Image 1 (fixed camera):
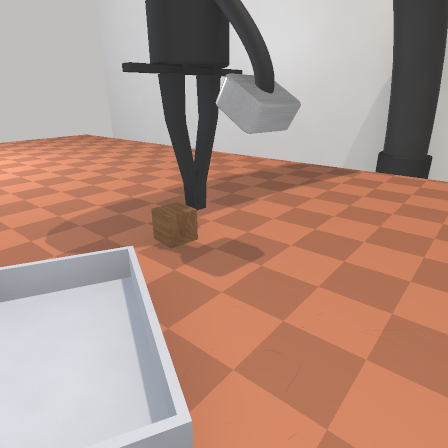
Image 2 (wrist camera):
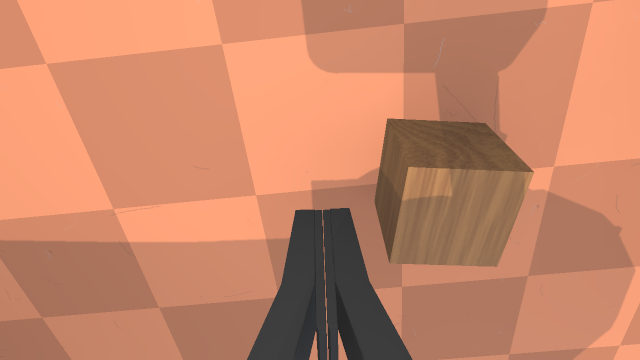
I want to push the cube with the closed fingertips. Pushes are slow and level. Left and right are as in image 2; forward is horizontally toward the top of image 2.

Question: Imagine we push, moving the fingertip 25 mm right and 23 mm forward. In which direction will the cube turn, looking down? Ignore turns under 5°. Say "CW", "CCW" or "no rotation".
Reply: CW

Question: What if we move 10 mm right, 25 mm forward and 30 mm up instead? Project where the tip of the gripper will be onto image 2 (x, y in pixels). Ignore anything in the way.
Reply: (382, 219)

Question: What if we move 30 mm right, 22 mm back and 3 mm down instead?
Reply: (417, 277)
